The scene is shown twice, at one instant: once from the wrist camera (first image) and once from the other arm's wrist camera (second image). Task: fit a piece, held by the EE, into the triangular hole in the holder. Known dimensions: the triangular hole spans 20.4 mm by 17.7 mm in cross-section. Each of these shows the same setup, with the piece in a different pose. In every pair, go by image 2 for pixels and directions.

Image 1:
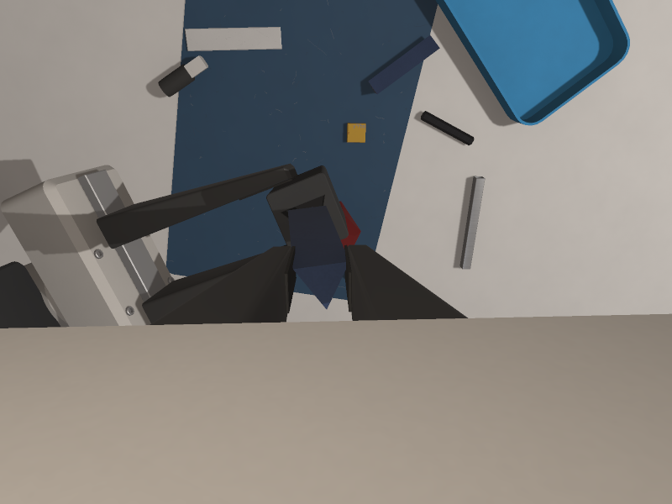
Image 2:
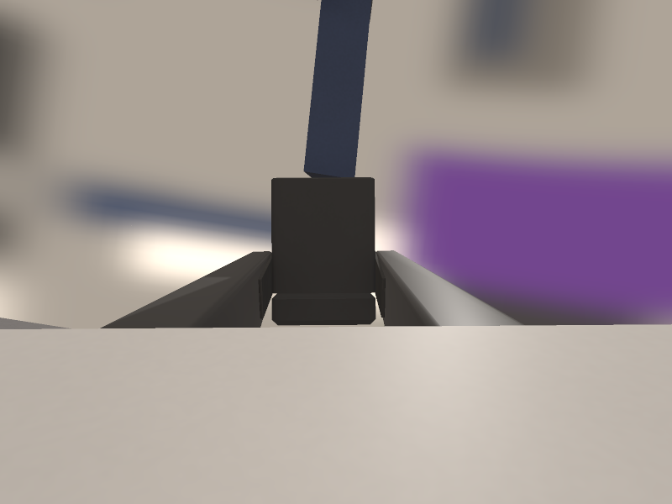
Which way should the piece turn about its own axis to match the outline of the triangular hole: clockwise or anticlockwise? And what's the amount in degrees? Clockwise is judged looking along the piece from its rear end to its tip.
Anticlockwise, 16 deg
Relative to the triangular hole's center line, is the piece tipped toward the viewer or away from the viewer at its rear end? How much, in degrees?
Away, 4 deg
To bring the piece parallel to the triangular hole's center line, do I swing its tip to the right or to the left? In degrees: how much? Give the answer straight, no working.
Right, 6 deg
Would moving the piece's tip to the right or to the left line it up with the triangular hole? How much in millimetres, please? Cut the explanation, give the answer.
Left, 0.7 mm
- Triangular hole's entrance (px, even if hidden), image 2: (323,184)

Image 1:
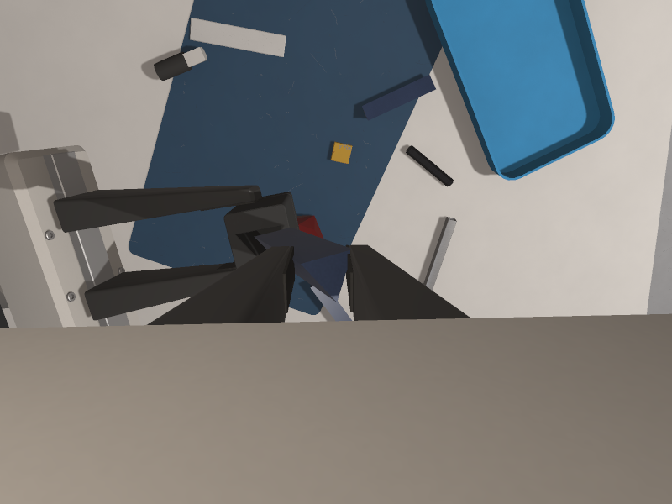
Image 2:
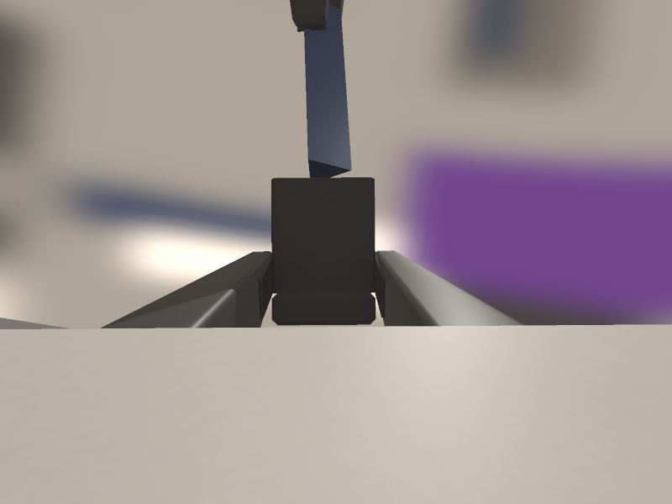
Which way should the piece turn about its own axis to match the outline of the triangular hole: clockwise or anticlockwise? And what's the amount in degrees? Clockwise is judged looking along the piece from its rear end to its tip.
0 deg
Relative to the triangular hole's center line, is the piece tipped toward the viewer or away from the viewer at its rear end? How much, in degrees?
Away, 20 deg
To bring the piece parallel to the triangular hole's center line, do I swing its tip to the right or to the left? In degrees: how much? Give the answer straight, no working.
Left, 2 deg
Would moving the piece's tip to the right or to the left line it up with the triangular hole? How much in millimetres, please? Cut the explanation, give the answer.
Right, 0.1 mm
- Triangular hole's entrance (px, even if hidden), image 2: (323,184)

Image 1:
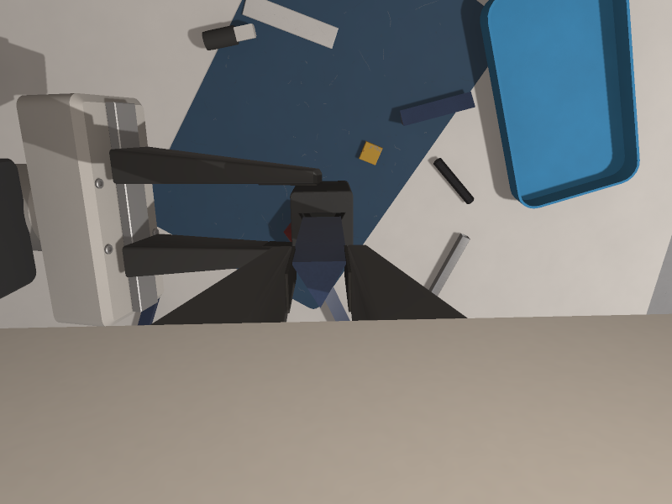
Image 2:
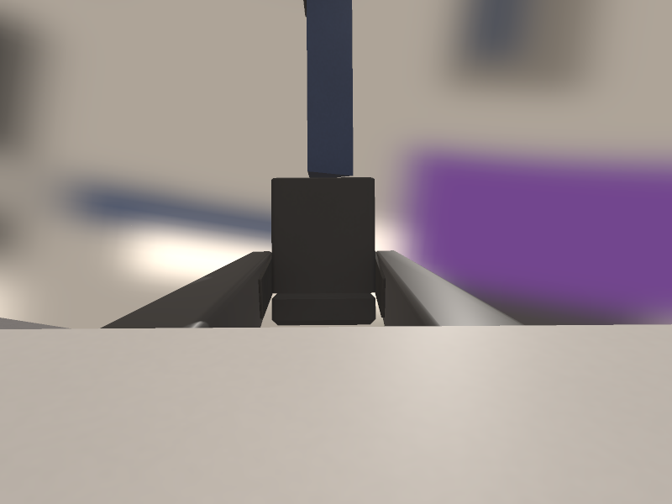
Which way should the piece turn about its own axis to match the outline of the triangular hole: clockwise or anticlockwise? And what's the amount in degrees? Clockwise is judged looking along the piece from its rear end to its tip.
0 deg
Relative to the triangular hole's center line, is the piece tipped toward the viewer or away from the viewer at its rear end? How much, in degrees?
0 deg
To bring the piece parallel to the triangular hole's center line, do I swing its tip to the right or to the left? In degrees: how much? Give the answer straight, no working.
0 deg
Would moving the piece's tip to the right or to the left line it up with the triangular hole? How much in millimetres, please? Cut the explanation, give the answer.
0.0 mm
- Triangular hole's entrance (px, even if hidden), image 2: (323,184)

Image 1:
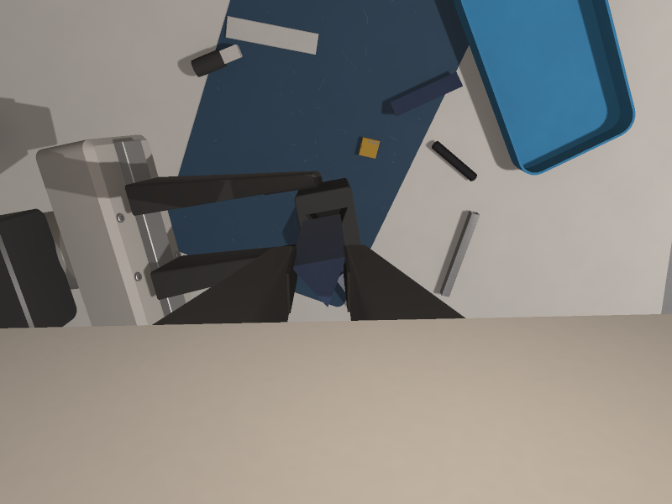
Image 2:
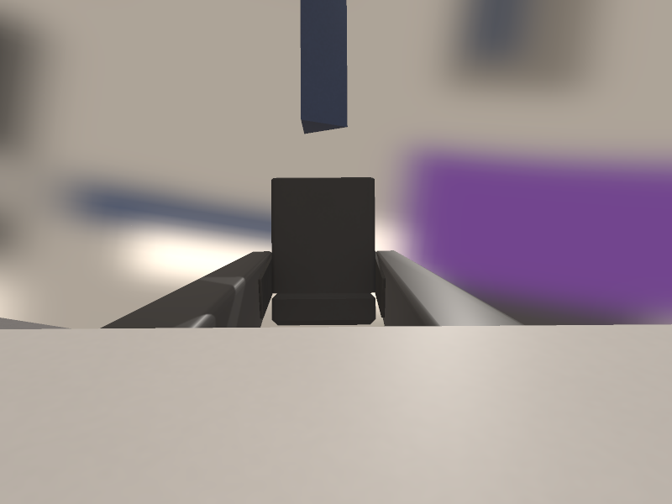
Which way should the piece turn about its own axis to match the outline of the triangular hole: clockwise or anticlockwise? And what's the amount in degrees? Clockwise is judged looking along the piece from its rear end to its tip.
0 deg
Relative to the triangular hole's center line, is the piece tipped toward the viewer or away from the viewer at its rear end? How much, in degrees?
0 deg
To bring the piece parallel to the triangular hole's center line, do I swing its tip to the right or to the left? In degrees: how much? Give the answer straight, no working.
0 deg
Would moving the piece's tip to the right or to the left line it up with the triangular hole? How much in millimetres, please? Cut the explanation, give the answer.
Right, 1.9 mm
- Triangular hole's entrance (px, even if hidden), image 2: (323,184)

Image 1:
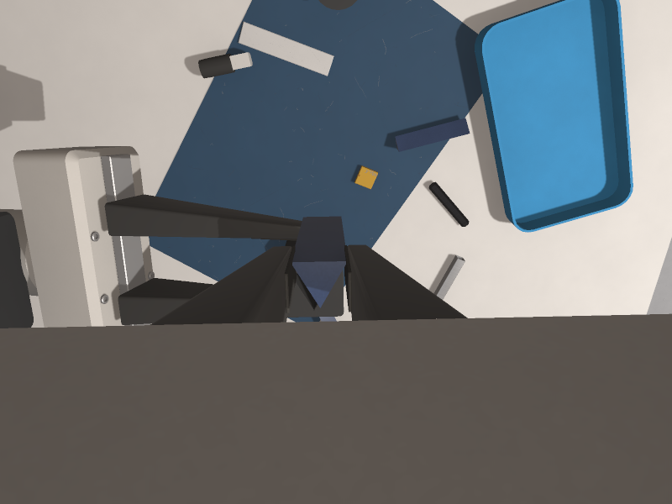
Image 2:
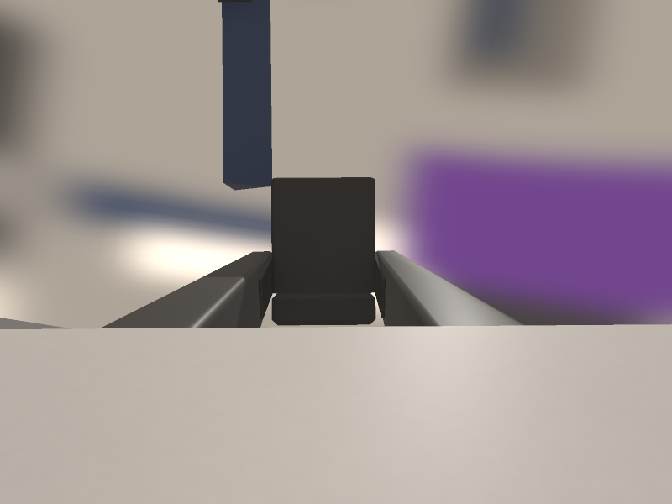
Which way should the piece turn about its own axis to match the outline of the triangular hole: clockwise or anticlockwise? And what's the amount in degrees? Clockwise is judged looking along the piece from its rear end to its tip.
0 deg
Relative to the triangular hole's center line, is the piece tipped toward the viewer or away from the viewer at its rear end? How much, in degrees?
0 deg
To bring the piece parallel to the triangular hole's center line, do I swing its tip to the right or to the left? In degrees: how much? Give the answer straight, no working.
0 deg
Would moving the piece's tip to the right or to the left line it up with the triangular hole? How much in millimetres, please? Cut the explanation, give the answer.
Right, 26.2 mm
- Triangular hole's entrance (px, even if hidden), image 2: (323,184)
